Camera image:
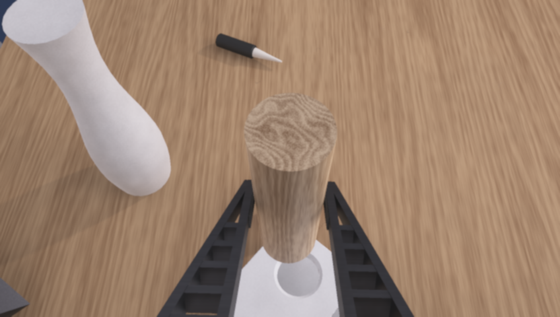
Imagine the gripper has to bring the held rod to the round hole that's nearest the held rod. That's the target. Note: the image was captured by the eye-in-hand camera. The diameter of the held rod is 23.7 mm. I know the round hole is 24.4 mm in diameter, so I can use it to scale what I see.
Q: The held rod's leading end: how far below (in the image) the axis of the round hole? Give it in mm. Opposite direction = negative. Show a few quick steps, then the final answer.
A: Tip at (288, 236), round hole at (298, 273)
Gap along the axis ≈ 65.0 mm
Pushed straight in, it lands at (287, 273)
Its miss has a component of 0.4 px up in the image
Scale that way ≈ 1.78 px/mm
Offset = 0.4 / 1.78 = 0.2 mm
Answer: -0.2

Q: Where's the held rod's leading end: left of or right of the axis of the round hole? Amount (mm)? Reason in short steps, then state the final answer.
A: Tip at (288, 236), round hole at (298, 273)
Gap along the axis ≈ 65.0 mm
Pushed straight in, it lands at (287, 273)
Its miss has a component of 10.5 px left
Scale that way ≈ 1.76 px/mm
Offset = 10.5 / 1.76 = 6.0 mm
Answer: left, 6.0 mm
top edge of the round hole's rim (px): (297, 252)
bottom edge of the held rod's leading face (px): (288, 263)
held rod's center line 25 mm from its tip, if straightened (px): (288, 214)
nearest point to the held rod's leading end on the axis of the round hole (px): (302, 236)
